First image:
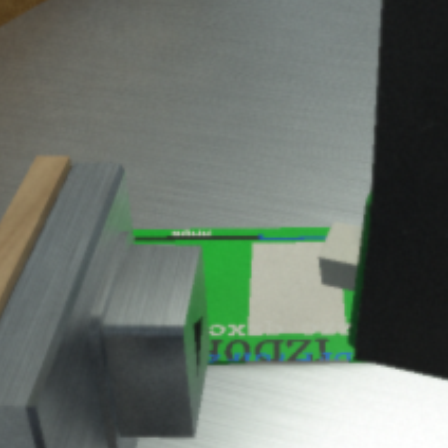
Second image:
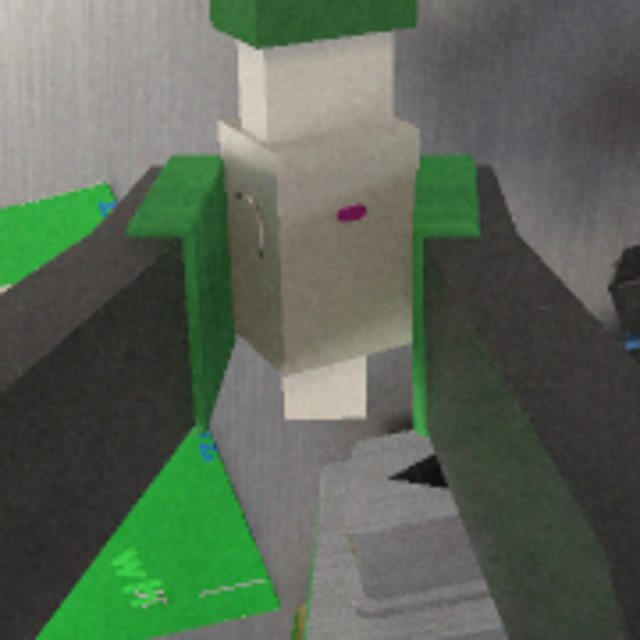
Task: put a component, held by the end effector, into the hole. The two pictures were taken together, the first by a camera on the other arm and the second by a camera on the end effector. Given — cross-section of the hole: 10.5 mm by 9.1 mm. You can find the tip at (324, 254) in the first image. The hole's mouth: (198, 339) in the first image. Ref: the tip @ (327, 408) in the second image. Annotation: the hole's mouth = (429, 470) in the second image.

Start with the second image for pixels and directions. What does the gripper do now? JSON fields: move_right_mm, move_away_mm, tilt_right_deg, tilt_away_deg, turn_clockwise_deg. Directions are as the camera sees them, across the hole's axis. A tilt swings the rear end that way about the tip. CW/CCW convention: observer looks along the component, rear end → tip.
{"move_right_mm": 10.4, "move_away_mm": 8.4, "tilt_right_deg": -14, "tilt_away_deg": -2, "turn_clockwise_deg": 32}
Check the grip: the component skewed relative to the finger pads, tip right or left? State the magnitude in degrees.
0 deg
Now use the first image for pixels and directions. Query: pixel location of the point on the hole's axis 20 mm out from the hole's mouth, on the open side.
(328, 341)
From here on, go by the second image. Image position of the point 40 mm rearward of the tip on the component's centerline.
(317, 98)
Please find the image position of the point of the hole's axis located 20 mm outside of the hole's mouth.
(394, 347)
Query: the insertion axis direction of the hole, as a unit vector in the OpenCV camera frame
[0.23, 0.89, 0.40]
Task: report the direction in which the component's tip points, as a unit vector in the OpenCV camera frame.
[0.00, 0.94, 0.34]
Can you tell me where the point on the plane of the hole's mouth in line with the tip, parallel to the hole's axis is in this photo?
(365, 529)
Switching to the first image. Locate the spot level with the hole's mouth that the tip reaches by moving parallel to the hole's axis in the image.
(199, 253)
